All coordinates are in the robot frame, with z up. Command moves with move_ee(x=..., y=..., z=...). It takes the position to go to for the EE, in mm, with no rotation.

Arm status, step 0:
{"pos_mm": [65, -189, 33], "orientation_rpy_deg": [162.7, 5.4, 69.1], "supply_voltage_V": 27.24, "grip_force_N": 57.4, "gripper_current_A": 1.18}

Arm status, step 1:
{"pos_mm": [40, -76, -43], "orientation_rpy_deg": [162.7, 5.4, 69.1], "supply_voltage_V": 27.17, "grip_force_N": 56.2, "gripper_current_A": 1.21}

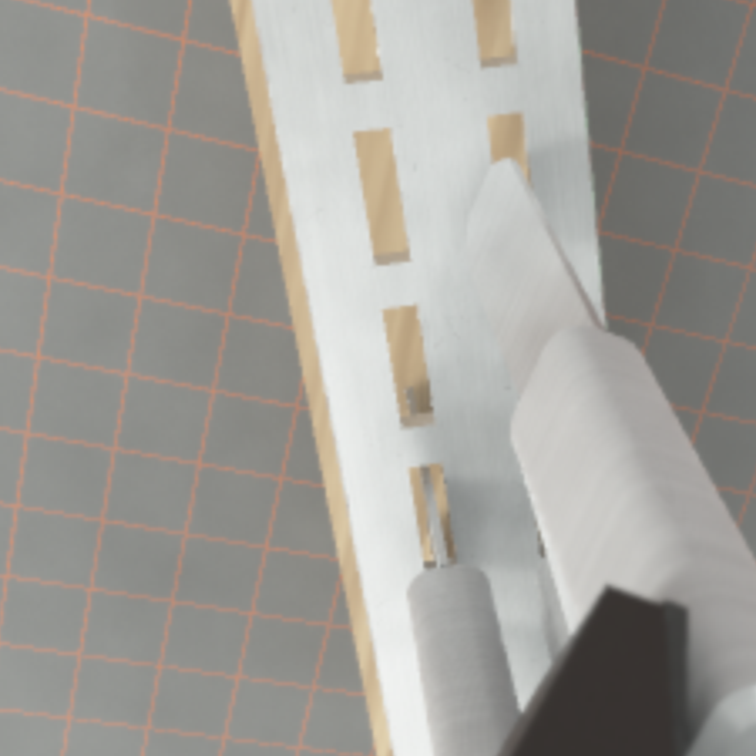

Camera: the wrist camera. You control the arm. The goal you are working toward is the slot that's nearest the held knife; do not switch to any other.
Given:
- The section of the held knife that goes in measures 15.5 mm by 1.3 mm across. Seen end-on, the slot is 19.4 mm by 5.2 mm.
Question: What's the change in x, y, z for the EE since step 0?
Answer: [-25, 113, -76]
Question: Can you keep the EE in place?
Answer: move_ee(x=40, y=-76, z=-43)
